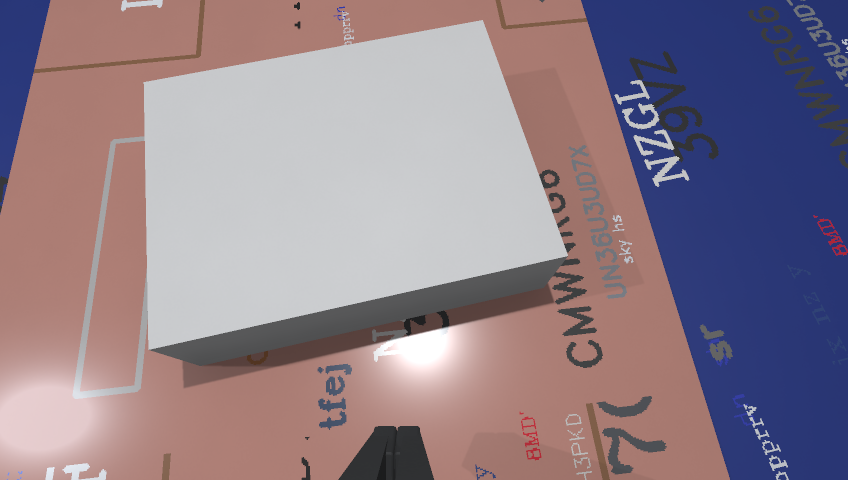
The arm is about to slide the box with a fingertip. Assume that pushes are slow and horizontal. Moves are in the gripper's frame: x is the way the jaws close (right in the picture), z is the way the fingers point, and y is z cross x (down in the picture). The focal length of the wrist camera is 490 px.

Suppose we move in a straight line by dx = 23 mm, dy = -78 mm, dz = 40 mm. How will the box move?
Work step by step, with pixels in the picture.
The push goes from (397, 445) to (461, 196).
In the picture, it goes mostly up.
The center of mass is at (346, 186). Projected to the push's height, it's at (341, 171).
The push's line passes right of the center of mass.
Pushing up, right of the center of mass, turns it counterclockwise.
Answer: It slides, and turns counterclockwise by about 25° (seen from above).

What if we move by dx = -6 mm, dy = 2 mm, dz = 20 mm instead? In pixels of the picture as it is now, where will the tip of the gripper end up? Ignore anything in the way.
(383, 421)

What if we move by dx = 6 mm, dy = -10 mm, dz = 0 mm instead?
(414, 415)

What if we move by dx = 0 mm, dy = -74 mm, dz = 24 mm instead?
(398, 210)

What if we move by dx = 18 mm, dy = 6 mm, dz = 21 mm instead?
(451, 432)
